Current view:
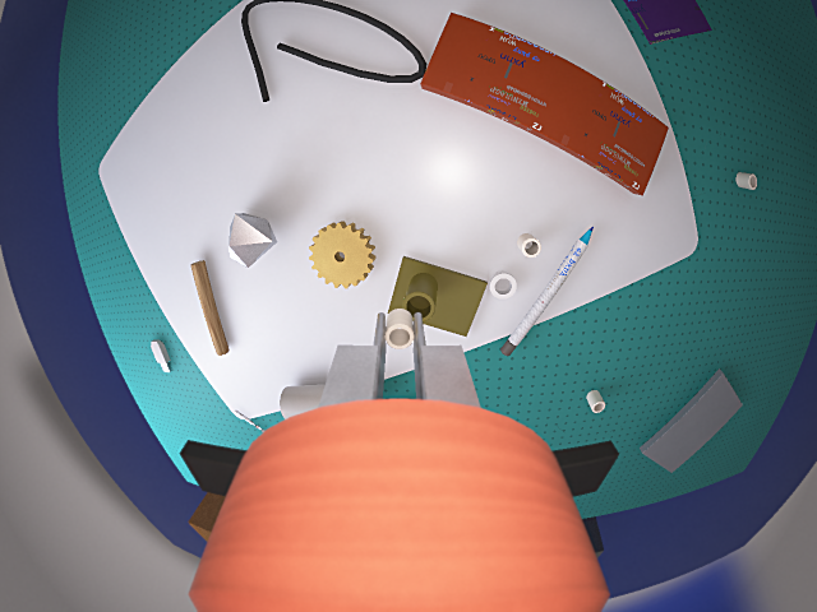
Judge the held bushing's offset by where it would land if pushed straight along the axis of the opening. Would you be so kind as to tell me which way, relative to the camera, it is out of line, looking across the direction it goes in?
Toward the camera
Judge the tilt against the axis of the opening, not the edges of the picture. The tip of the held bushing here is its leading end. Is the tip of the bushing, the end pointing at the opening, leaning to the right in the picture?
No
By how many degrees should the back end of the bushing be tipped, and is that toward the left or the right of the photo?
8.4°, toward the left.
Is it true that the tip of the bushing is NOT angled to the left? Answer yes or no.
no
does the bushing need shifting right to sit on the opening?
yes
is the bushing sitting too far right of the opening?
no
